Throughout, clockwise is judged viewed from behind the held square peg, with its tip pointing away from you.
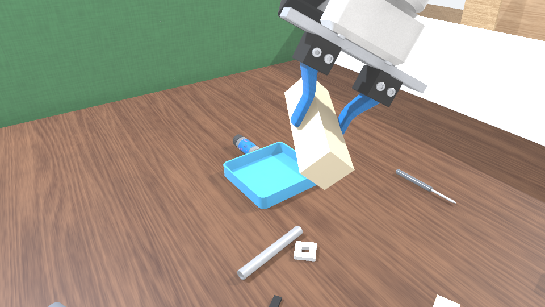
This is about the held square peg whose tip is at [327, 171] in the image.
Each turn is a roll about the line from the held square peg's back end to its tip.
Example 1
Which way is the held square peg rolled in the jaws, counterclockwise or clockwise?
Counterclockwise
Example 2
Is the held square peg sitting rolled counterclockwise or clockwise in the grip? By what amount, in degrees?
16° counterclockwise
